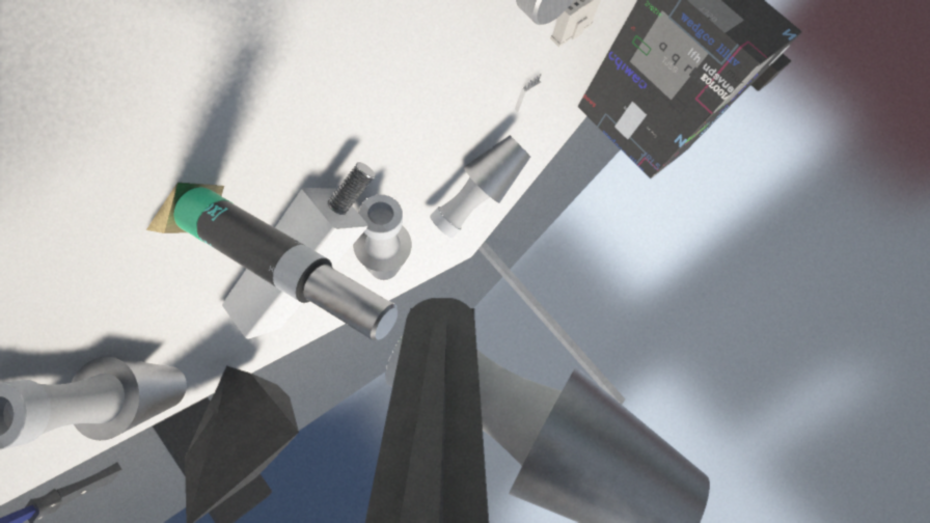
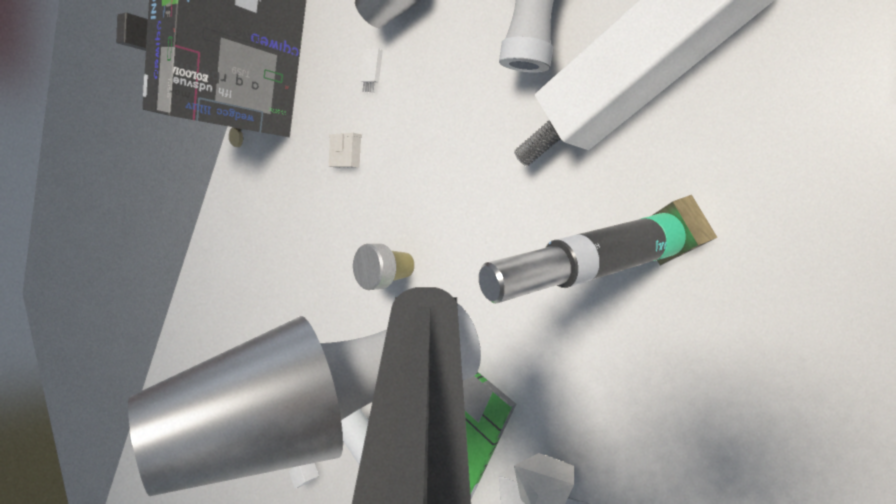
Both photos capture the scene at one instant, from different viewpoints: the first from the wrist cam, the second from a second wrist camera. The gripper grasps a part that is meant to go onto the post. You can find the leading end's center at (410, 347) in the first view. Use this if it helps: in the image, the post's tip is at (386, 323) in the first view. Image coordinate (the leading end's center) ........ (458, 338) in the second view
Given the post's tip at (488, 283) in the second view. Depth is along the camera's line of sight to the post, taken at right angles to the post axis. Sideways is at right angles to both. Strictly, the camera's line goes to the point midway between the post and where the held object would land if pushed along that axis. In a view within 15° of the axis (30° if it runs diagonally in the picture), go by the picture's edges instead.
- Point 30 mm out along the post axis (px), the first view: (471, 375)
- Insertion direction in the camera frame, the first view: [-0.85, -0.44, 0.30]
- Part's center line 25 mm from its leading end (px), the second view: (375, 366)
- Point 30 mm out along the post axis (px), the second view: (396, 309)
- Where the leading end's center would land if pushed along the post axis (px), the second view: (499, 324)
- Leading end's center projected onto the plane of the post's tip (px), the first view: (368, 321)
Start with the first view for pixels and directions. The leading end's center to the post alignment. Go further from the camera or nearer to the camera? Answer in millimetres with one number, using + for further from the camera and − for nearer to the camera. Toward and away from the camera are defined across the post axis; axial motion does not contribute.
12.1
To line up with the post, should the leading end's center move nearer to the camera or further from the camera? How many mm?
12.1 mm further
